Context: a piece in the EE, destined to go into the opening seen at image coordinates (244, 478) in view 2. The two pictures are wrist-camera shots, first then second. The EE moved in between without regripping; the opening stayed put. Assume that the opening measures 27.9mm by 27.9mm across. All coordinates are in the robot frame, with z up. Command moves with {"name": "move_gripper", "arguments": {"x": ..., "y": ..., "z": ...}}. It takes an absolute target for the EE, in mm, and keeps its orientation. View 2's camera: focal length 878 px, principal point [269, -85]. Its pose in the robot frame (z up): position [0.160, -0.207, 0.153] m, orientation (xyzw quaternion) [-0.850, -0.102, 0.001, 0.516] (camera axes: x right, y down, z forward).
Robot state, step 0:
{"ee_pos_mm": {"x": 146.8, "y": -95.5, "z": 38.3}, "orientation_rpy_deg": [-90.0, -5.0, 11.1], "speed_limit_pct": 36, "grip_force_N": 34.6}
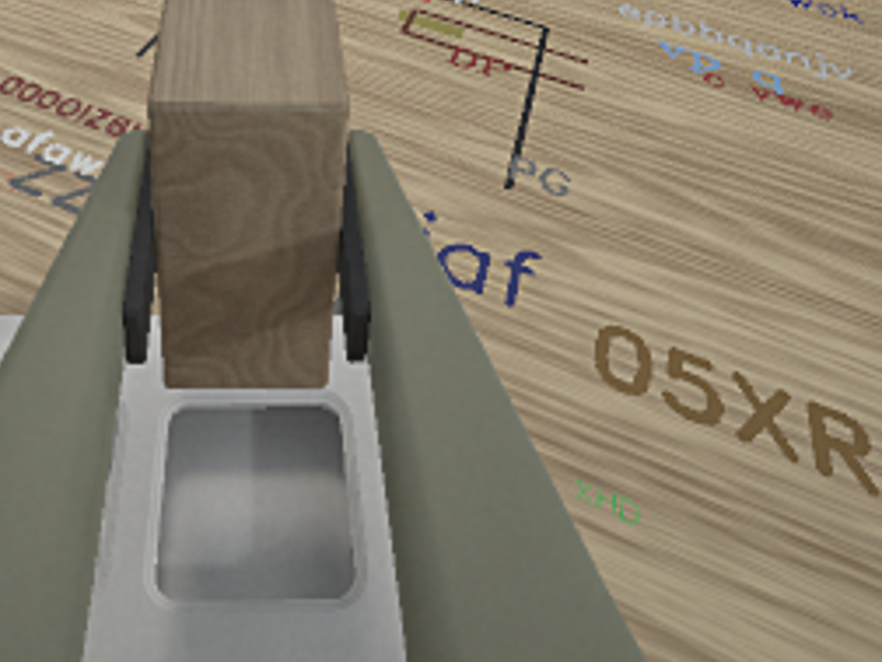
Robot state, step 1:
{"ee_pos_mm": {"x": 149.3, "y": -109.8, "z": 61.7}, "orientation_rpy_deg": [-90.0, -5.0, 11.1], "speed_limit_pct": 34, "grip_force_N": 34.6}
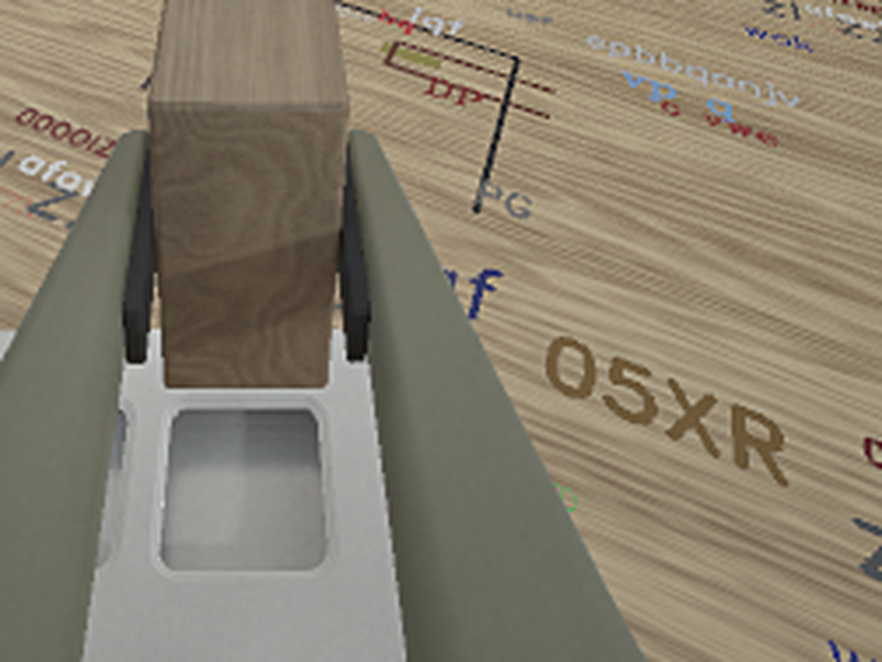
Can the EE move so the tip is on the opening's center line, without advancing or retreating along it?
{"name": "move_gripper", "arguments": {"x": 149.1, "y": -110.1, "z": 61.7}}
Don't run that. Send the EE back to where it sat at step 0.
{"name": "move_gripper", "arguments": {"x": 146.8, "y": -95.5, "z": 38.3}}
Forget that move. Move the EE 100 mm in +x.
{"name": "move_gripper", "arguments": {"x": 249.3, "y": -109.8, "z": 61.7}}
